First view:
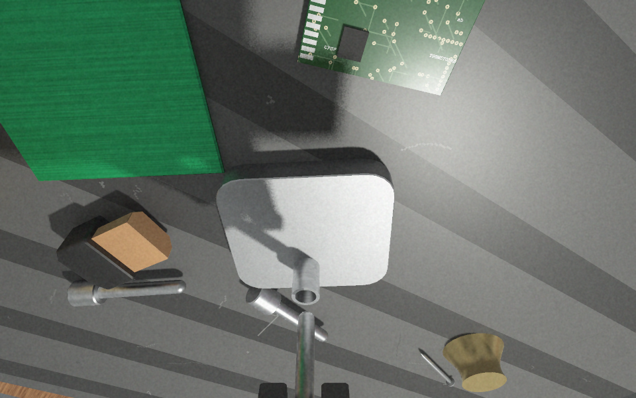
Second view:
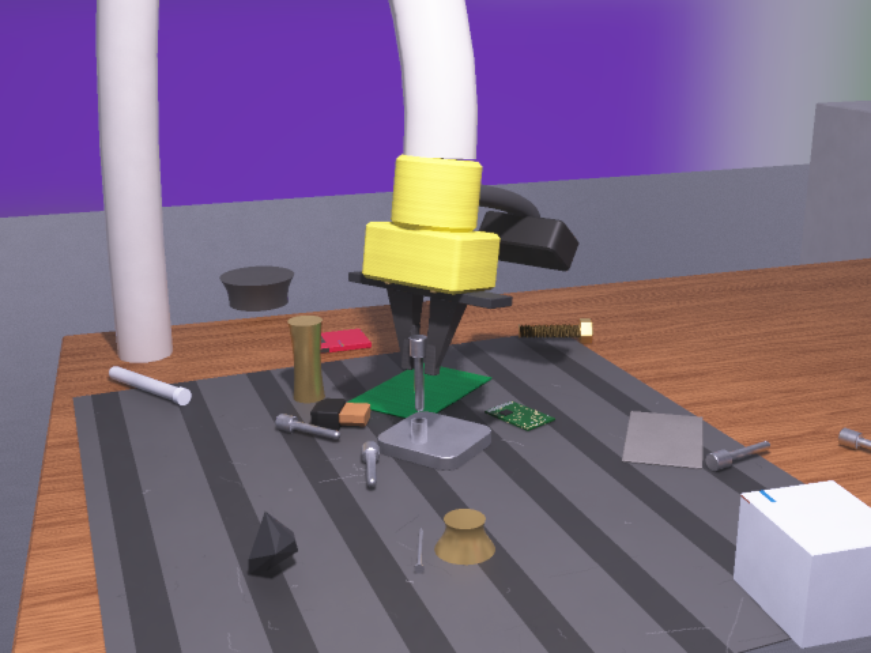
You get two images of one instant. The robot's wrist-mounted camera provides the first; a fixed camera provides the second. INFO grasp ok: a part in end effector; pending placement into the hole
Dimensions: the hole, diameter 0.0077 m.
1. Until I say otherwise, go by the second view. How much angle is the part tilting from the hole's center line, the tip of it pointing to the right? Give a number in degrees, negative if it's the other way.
0.1
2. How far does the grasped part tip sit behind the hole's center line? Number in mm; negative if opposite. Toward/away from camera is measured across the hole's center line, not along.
-0.3
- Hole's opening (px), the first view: (305, 296)
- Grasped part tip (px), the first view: (306, 312)
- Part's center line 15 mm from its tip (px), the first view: (305, 354)
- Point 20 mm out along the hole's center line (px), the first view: (304, 349)
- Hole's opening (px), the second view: (419, 420)
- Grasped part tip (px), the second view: (419, 411)
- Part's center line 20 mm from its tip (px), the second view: (419, 381)
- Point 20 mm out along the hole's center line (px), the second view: (418, 391)
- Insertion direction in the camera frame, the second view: [0.01, 0.95, 0.31]
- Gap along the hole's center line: 6.6 mm
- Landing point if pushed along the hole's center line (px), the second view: (419, 420)
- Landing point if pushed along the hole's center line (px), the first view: (307, 296)
